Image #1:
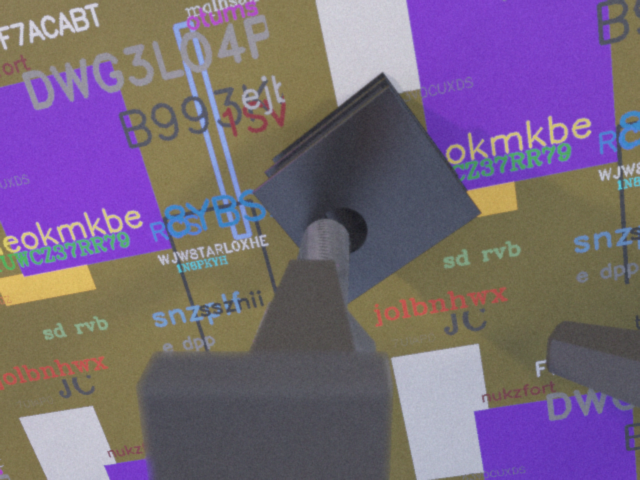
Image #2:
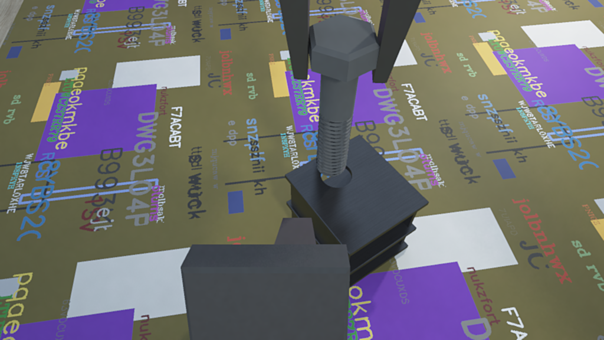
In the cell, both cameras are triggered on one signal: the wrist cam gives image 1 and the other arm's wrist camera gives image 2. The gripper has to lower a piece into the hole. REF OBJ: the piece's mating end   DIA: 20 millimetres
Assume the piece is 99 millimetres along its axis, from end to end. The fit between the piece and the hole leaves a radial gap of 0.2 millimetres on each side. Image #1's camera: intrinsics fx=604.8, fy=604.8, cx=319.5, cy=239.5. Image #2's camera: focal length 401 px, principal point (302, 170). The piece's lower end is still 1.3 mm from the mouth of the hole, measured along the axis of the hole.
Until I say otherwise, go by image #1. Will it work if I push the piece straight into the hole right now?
Not yet. Shift the piece 6.2 mm right and 4.5 mm closer to the camera. Then push it straight in.
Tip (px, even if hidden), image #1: (326, 240)
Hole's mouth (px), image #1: (342, 231)
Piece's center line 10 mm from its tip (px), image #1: (325, 249)
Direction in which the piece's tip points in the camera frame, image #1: [0.06, -0.35, 0.94]
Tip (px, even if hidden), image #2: (330, 165)
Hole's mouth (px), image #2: (336, 174)
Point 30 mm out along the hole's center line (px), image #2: (340, 144)
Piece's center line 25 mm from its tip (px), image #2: (333, 140)
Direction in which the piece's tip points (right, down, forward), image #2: [0.00, 0.60, 0.80]
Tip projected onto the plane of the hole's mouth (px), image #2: (330, 166)
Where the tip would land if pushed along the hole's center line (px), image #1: (326, 239)

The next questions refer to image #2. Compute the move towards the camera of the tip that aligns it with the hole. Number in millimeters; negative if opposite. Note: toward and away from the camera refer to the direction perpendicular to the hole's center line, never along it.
6.3

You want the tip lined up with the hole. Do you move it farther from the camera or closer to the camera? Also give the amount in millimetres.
6.3 mm closer
